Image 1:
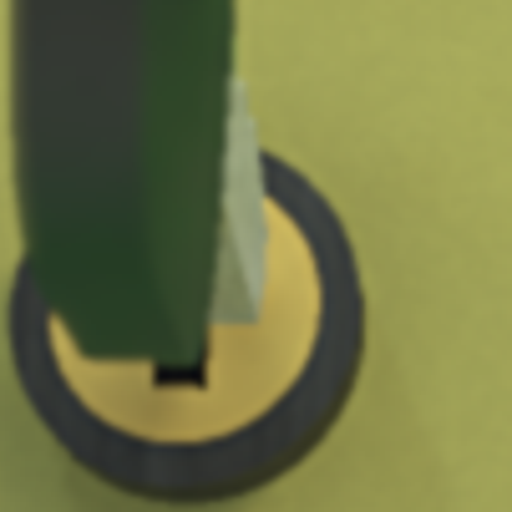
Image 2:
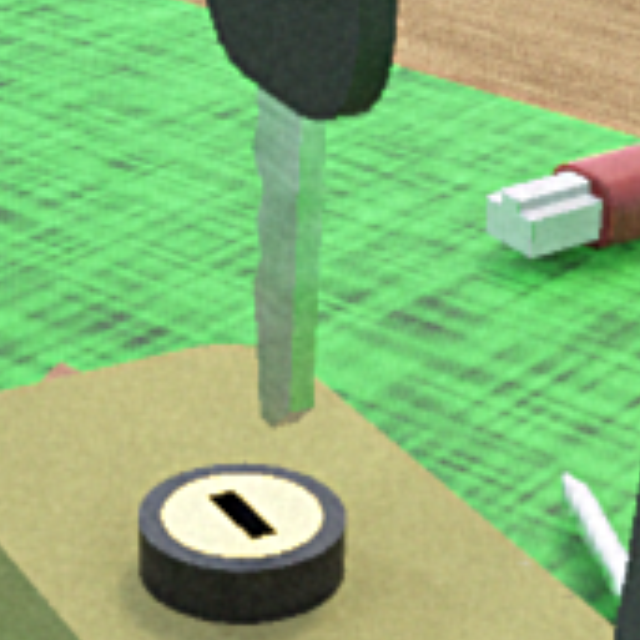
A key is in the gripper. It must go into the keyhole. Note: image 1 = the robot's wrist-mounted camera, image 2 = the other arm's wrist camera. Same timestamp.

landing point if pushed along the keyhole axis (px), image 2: (276,502)
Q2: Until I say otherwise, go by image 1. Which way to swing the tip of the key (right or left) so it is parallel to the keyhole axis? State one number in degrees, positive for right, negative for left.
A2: +1
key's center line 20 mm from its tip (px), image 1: (210,135)
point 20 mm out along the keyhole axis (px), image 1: (136,200)
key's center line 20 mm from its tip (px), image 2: (285,211)
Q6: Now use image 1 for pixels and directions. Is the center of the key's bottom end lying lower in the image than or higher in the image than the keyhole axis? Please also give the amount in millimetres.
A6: higher, 0.5 mm
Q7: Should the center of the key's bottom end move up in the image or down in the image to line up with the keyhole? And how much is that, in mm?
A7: down, 0.5 mm
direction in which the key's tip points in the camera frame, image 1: [-0.03, 0.43, 0.90]
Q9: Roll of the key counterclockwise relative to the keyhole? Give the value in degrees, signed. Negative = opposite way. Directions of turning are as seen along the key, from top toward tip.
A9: 0
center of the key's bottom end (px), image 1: (243,254)
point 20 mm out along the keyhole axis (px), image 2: (243,314)
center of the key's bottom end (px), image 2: (277,419)
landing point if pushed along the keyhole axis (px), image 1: (256,295)
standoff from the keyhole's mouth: 8.6 mm
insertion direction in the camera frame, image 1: [-0.01, 0.44, 0.90]
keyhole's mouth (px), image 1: (185,304)
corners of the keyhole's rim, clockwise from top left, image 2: (205,496), (233,488), (280,533), (251,541)
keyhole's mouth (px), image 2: (242,514)
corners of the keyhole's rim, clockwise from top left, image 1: (163,223), (217,223), (207,389), (151,388)
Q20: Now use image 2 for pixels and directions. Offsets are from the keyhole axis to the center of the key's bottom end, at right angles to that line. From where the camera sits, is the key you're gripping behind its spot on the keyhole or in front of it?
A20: Behind
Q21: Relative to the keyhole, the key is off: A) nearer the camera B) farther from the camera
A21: B
